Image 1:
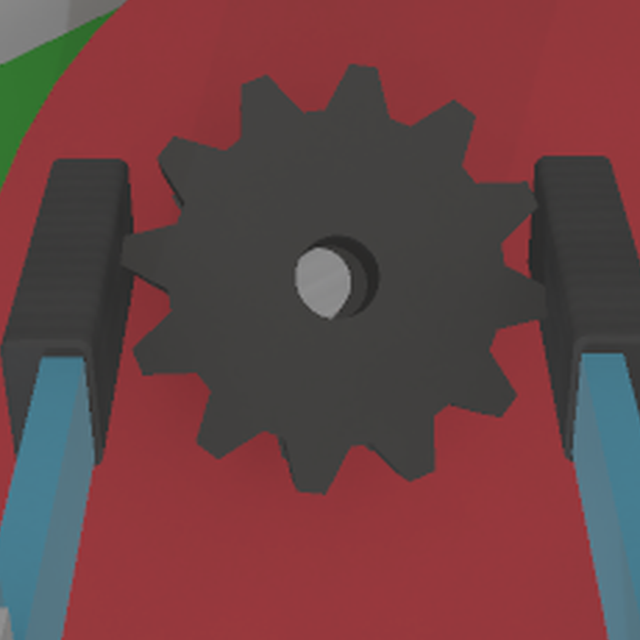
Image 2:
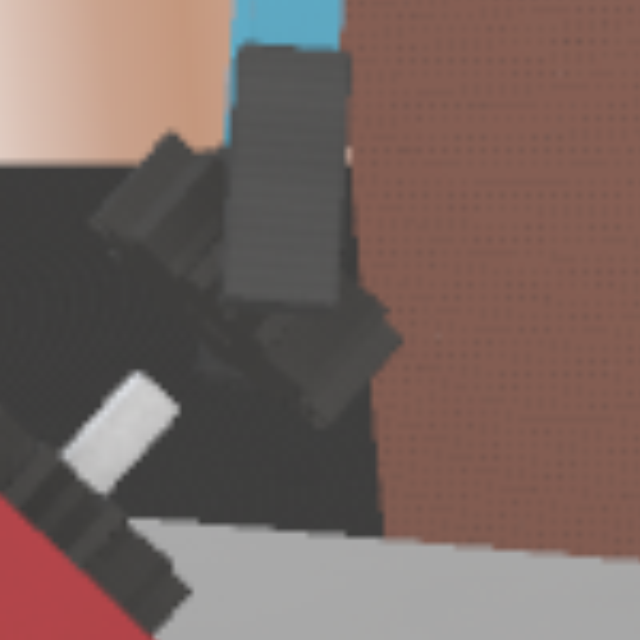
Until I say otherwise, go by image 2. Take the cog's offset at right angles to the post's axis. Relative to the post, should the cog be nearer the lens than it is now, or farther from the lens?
Farther
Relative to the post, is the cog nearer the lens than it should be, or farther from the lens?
Nearer
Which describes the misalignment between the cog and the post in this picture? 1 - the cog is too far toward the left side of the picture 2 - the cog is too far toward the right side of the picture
1
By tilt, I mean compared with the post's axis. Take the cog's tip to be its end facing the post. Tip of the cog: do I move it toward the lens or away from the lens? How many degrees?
Toward the lens, 2°
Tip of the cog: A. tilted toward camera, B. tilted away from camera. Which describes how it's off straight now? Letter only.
B
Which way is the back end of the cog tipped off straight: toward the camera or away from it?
The back end is tipped toward the camera.
